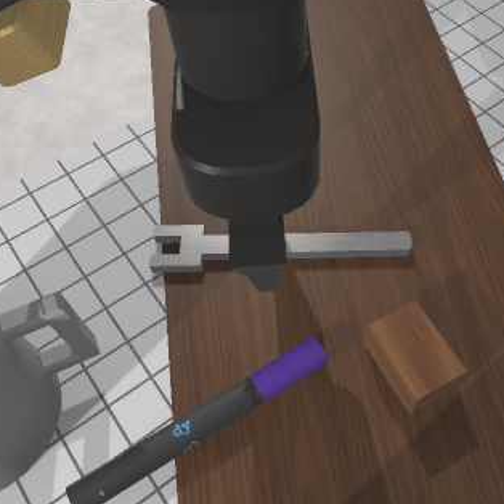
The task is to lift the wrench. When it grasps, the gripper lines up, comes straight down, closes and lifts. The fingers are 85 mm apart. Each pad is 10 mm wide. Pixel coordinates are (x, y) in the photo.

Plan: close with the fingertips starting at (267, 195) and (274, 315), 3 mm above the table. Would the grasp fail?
No.
